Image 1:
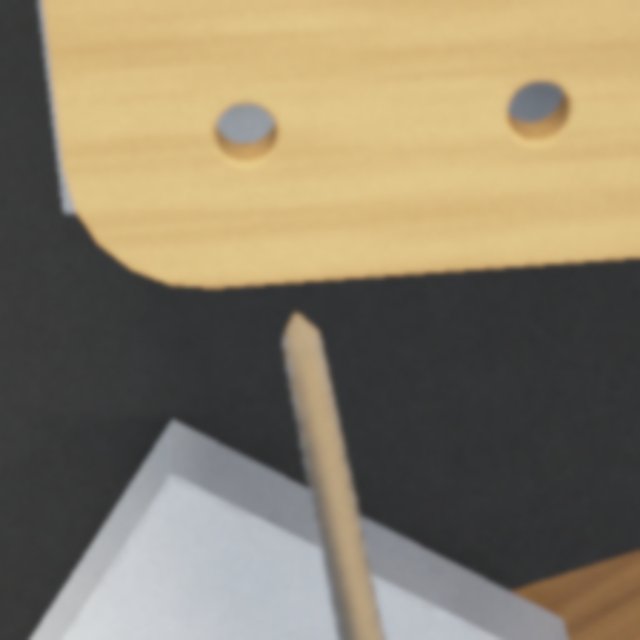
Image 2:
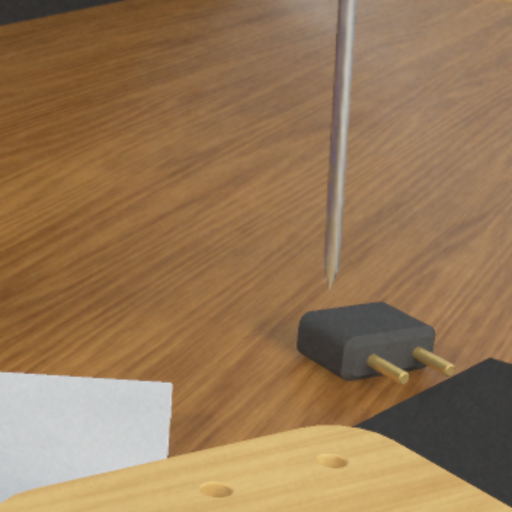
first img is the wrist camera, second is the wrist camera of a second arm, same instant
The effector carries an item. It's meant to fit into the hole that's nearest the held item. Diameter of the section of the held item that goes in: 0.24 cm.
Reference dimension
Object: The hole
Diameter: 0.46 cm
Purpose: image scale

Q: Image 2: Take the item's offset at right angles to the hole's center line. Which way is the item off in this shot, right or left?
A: It's off to the left.

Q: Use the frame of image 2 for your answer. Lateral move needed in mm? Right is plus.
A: 3 mm

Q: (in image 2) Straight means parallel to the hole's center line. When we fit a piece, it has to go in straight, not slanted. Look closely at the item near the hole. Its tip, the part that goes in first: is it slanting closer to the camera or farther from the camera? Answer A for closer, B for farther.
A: B

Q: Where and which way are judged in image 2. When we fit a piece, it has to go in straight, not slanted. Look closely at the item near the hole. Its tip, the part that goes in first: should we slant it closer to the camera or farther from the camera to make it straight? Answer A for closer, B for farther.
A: A

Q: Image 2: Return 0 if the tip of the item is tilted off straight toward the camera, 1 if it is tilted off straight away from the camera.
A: 1

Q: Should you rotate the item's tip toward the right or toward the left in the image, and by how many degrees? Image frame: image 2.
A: Toward the left, 2.6°

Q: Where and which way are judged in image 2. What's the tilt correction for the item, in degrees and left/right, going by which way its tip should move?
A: 2.6° left
